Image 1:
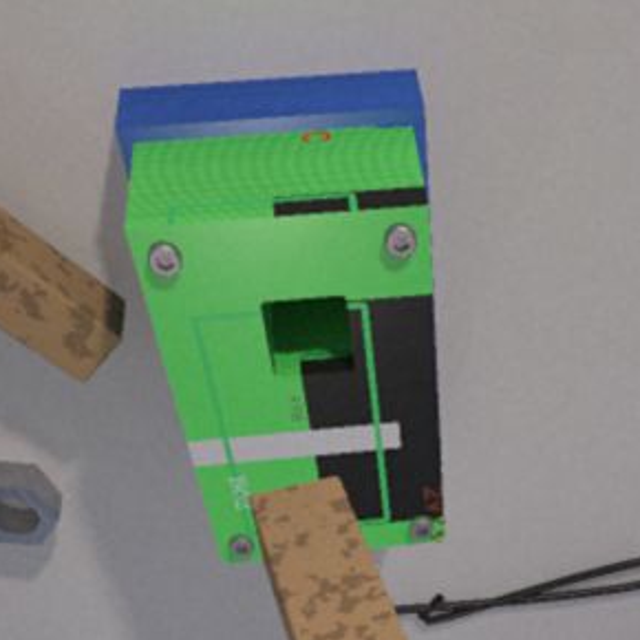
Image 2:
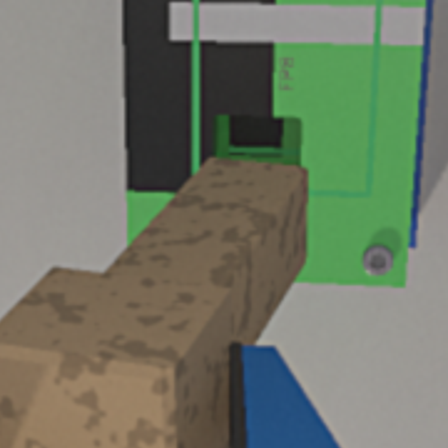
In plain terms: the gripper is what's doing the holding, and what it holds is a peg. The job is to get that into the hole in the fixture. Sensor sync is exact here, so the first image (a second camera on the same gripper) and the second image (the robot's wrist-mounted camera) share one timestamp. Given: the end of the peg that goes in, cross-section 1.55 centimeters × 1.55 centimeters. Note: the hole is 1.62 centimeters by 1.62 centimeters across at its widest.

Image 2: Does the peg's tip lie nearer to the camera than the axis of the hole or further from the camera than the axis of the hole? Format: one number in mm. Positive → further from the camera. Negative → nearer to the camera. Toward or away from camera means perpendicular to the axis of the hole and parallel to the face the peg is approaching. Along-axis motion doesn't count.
-5.9

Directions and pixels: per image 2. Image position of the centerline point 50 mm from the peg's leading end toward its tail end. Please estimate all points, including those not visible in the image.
[140, 366]

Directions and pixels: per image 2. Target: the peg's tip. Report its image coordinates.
[258, 210]

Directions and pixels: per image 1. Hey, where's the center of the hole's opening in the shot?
[309, 337]

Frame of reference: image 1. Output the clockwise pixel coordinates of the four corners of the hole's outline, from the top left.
[259, 301], [346, 294], [355, 370], [274, 378]

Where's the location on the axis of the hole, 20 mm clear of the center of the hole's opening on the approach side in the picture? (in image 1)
[314, 401]

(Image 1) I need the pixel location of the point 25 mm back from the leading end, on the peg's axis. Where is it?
[334, 614]

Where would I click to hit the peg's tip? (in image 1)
[300, 521]

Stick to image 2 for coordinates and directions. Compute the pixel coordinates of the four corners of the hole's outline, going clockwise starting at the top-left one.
[212, 114], [302, 117], [299, 204], [212, 201]

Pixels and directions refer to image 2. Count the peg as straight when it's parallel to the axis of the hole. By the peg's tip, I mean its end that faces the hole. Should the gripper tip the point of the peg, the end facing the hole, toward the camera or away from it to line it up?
Away from it

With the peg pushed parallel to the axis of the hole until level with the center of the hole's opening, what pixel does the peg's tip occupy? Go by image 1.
[291, 362]

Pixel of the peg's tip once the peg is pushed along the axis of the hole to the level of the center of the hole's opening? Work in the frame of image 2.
[280, 134]

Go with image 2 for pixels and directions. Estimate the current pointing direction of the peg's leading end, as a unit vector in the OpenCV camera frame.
[0.32, -0.46, 0.83]

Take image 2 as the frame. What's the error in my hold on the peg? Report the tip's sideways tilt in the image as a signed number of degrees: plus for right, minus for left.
9°

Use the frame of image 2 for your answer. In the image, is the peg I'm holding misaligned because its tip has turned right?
Yes

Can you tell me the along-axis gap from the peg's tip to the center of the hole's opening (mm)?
45.9 mm

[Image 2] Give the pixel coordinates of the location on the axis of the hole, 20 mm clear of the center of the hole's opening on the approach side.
[246, 191]

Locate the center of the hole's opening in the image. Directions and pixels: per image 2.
[256, 160]

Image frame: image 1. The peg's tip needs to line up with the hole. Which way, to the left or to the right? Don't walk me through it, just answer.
right

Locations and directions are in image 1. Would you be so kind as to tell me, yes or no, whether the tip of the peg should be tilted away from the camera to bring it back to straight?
No

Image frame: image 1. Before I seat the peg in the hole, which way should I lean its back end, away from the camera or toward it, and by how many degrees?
Away from the camera, by 6 degrees.
